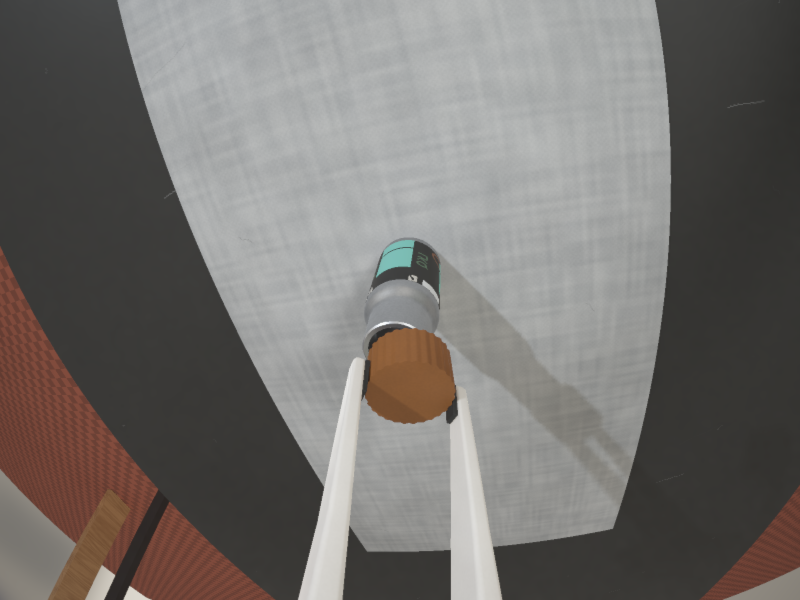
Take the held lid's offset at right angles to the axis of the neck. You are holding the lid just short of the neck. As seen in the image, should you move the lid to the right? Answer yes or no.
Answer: No
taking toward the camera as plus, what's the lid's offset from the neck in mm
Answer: -2.2 mm
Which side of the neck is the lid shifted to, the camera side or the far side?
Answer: The far side, 2.2 mm.
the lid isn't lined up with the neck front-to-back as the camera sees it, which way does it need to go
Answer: forward, toward the camera
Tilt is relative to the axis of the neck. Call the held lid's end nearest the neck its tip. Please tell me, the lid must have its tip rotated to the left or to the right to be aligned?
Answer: To the right.
